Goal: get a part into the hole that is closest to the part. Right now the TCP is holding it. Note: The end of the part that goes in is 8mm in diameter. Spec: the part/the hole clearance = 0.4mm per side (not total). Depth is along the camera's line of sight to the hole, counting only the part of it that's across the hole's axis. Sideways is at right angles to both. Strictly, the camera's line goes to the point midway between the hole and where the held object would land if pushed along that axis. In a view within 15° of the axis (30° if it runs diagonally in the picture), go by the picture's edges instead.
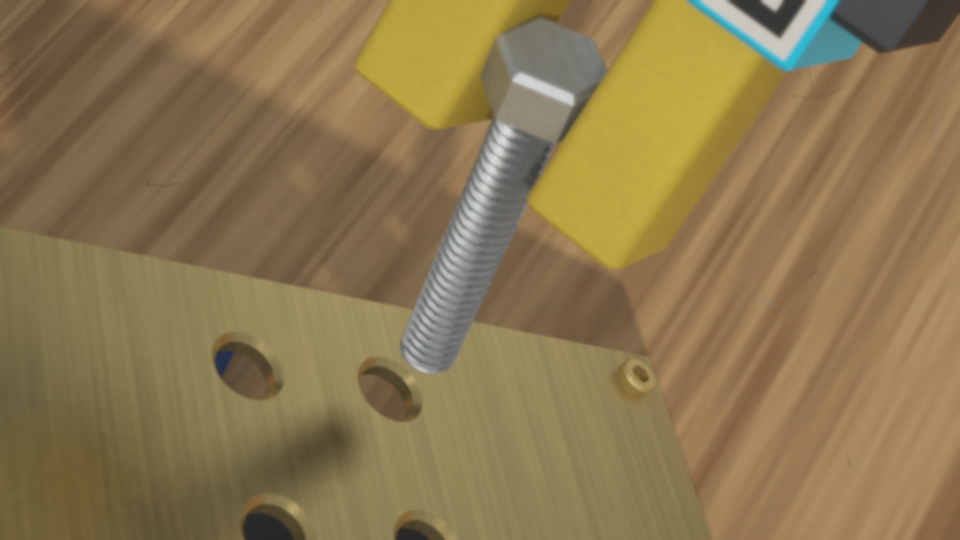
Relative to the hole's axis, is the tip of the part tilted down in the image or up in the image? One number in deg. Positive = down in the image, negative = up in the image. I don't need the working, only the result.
14
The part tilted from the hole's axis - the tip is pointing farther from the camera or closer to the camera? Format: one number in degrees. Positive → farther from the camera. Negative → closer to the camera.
10
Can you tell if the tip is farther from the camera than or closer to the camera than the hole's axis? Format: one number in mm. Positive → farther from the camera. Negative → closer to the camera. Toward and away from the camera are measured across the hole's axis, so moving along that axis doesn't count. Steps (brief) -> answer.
Tip at (426, 352), hole at (390, 389)
Gap along the axis ≈ 10.3 mm
Pushed straight in, it lands at (385, 393)
Its miss has a component of 6.8 px closer to the camera
Scale that way ≈ 4.84 px/mm
Offset = 6.8 / 4.84 = 1.4 mm
Answer: -1.4
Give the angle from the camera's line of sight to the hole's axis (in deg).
49 deg
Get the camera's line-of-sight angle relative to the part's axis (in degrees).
42 deg
